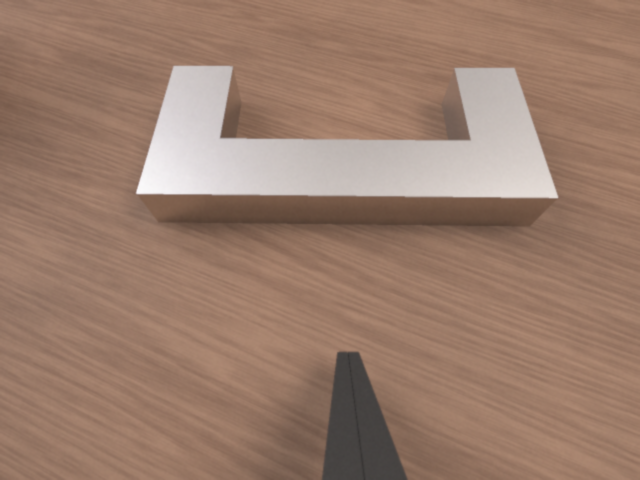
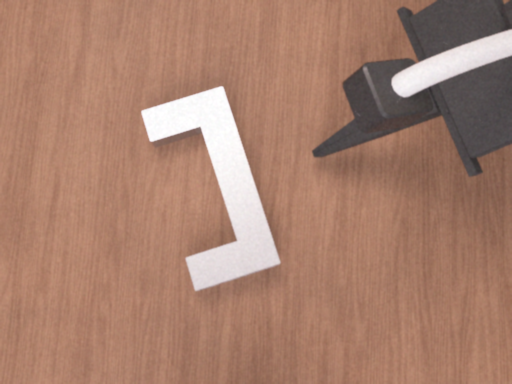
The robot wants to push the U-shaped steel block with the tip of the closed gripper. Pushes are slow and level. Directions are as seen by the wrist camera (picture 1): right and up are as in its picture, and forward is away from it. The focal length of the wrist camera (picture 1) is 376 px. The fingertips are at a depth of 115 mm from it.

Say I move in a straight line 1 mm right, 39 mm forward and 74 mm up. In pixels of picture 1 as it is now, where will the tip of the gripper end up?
(343, 151)

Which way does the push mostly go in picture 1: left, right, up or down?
up

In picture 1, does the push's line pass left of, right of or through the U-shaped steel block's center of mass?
Through it

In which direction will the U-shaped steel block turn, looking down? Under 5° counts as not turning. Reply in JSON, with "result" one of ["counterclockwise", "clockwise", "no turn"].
{"result": "no turn"}

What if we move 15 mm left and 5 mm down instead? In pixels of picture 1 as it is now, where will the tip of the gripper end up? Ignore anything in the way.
(296, 378)

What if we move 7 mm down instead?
(347, 383)

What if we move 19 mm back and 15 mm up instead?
(352, 327)

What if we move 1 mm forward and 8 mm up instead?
(347, 333)
